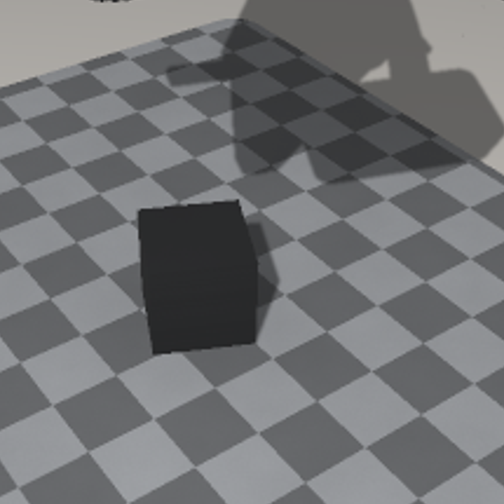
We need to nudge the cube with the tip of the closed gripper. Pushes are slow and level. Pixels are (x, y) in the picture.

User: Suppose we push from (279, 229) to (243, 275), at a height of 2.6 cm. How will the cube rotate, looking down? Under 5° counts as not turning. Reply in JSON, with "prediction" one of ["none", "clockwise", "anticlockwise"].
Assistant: {"prediction": "clockwise"}
